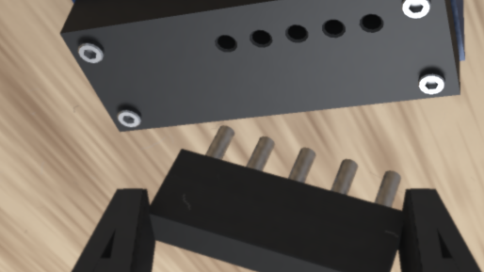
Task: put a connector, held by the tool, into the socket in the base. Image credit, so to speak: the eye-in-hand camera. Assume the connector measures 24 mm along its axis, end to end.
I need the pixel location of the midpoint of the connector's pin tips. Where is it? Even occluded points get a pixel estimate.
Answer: (307, 153)
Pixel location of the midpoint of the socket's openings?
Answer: (296, 33)
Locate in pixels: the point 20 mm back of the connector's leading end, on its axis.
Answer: (270, 240)
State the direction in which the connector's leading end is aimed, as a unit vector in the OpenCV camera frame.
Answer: [0.34, -0.75, 0.57]
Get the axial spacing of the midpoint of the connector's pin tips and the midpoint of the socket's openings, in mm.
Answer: 33.4 mm
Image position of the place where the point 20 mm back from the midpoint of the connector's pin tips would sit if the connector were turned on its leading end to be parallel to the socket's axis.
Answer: (295, 242)
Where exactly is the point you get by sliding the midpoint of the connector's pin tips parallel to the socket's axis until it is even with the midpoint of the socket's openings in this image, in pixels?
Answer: (325, 34)
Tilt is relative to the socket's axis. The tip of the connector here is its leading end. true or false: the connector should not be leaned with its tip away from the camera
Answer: false
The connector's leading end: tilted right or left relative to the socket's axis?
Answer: right
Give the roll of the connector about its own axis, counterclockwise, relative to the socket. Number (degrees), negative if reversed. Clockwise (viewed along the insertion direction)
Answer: -16
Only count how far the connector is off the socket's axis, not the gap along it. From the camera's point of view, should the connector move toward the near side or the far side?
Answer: Toward the far side.
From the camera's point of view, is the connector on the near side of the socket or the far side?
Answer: The near side.
